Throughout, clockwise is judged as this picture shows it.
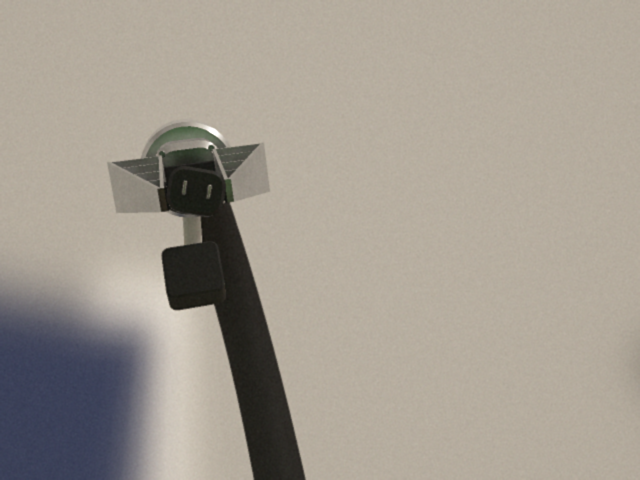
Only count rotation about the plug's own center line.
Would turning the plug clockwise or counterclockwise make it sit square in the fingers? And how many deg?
counterclockwise, 18 degrees
